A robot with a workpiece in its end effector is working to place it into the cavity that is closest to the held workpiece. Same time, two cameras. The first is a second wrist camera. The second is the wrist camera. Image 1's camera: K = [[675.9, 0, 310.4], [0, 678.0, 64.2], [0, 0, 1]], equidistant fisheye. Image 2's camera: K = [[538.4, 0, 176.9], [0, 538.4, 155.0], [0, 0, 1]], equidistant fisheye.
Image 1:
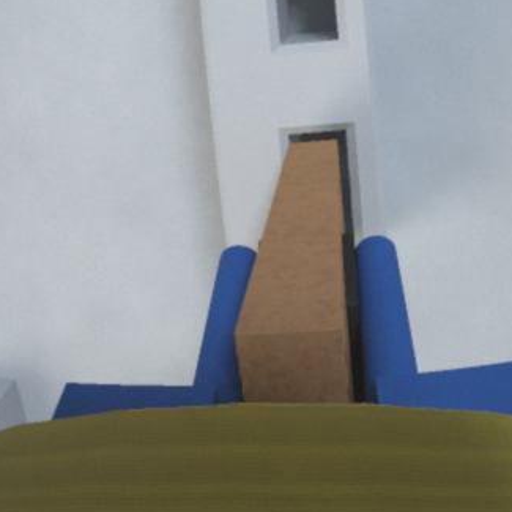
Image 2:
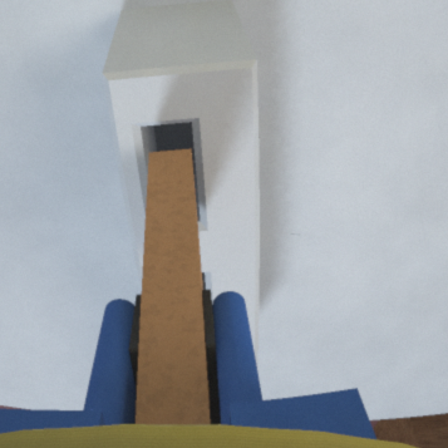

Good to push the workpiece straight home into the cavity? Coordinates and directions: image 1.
Not yet. Shift the workpiece 1.1 mm away from the camera. Then push it straight in.
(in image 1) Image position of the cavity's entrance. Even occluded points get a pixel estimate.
x=323, y=202
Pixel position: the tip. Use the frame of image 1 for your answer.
x=318, y=207
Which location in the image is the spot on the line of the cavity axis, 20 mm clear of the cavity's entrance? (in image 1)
x=322, y=232
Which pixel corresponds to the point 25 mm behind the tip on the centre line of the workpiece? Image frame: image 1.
x=316, y=247
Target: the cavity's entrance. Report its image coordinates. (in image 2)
x=172, y=180
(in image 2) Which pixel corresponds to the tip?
x=175, y=199
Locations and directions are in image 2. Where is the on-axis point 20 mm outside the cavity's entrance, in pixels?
x=172, y=227
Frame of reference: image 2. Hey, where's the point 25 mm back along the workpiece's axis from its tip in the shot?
x=177, y=264
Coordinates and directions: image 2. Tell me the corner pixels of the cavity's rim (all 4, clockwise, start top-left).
x=139, y=130, x=192, y=125, x=200, y=225, x=154, y=229
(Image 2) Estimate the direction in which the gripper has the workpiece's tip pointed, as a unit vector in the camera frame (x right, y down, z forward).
[-0.01, -0.52, 0.86]
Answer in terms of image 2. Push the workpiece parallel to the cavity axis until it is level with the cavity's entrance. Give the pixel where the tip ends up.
x=175, y=184
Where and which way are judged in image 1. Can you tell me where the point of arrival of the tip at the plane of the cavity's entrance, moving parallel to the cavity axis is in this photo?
x=319, y=197
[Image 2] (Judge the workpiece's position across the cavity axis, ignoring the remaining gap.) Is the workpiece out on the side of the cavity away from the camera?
Yes
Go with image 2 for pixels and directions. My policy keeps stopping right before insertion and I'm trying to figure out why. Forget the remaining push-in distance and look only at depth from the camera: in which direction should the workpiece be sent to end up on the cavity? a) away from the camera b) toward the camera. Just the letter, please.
b
